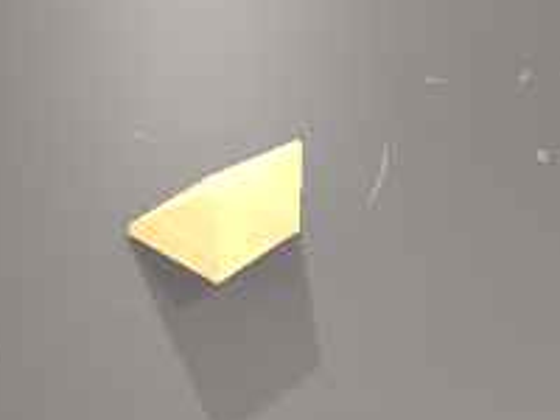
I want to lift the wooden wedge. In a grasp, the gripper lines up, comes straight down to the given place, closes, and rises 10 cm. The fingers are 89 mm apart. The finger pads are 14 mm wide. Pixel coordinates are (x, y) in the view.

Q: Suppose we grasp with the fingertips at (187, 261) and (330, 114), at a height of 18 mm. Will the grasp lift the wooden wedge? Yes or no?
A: Yes
